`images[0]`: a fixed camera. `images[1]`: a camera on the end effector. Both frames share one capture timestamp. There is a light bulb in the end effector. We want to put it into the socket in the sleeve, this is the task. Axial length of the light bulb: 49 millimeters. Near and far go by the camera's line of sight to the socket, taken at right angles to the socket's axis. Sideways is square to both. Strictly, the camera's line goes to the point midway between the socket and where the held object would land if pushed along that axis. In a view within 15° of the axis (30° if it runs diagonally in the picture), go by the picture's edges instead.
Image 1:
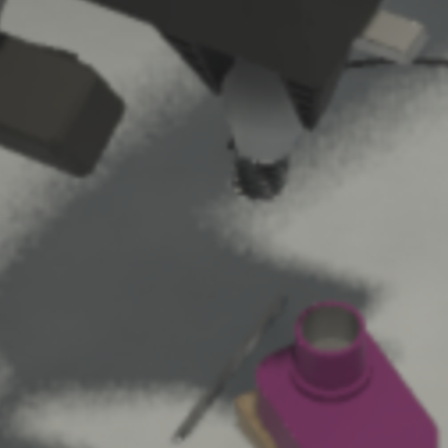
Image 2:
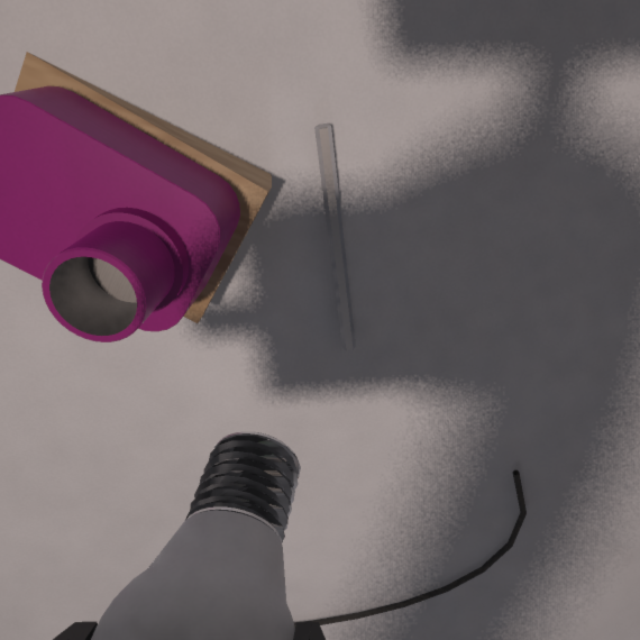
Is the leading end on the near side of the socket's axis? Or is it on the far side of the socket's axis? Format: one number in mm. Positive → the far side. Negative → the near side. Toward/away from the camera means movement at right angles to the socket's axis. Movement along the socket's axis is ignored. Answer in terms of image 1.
38.5
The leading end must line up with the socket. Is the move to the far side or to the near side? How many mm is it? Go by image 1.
38.5 mm to the near side
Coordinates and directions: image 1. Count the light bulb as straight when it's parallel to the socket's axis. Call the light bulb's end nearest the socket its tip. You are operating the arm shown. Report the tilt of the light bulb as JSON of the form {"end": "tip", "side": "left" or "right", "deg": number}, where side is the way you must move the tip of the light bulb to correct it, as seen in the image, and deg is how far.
{"end": "tip", "side": "right", "deg": 7}
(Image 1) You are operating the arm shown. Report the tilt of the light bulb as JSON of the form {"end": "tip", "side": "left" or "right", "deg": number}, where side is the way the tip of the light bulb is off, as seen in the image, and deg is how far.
{"end": "tip", "side": "left", "deg": 7}
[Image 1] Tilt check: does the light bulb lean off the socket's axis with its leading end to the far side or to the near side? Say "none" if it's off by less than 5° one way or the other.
near side
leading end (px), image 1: (258, 186)
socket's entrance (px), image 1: (330, 327)
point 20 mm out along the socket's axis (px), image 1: (330, 286)
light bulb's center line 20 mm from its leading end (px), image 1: (264, 136)
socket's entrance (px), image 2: (93, 297)
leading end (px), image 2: (256, 460)
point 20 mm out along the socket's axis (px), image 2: (41, 344)
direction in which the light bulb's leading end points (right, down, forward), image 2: [0.09, -0.58, 0.81]
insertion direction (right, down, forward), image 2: [0.04, -0.43, 0.90]
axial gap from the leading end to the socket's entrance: 24.3 mm
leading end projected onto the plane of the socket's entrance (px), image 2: (280, 387)
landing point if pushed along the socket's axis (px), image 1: (261, 237)
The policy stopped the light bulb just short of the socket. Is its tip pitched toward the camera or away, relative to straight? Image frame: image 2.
Its tip is pitched toward the camera.
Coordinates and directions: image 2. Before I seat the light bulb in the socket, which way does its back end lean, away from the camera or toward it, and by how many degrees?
Away from the camera, by 10 degrees.
